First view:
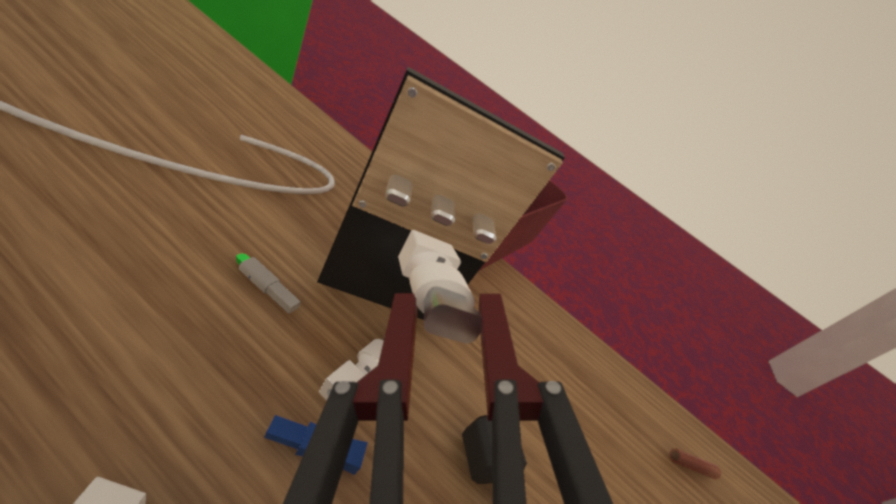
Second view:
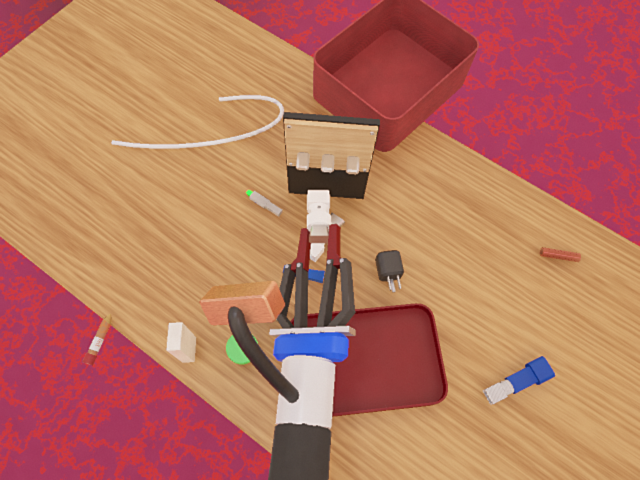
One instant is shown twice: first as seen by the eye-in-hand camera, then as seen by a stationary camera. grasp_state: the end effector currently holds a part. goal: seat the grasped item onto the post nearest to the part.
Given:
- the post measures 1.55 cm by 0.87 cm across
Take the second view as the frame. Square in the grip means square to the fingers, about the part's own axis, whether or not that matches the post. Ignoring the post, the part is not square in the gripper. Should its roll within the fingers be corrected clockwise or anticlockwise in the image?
Anticlockwise
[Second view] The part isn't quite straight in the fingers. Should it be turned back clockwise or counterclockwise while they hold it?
It should be turned back counterclockwise, 28 degrees.
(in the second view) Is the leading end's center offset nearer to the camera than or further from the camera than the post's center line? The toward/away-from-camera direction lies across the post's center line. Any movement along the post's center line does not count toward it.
further
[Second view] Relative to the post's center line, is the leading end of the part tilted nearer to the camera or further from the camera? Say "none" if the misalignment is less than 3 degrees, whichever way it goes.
further
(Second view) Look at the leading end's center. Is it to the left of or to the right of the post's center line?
left
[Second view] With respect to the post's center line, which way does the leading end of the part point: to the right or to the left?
left
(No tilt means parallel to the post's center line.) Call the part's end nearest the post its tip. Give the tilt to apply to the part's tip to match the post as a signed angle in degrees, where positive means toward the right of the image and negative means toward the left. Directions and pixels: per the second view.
+5°
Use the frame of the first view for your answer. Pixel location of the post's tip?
[442, 219]
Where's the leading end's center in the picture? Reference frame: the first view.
[425, 251]
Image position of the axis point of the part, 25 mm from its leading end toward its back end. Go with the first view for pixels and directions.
[434, 272]
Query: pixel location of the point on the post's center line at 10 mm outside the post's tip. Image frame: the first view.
[442, 229]
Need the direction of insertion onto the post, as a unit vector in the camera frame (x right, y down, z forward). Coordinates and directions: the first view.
[0.00, -0.62, 0.79]
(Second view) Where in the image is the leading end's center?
[318, 195]
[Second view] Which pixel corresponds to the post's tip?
[327, 170]
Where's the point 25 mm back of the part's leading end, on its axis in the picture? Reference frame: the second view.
[318, 211]
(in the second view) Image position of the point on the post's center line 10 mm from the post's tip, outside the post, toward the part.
[326, 178]
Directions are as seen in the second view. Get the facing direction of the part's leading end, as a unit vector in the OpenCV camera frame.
[-0.03, -0.76, 0.65]
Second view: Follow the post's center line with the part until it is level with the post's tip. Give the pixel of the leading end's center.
[320, 171]
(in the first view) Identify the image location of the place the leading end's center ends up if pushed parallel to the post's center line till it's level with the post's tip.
[428, 218]
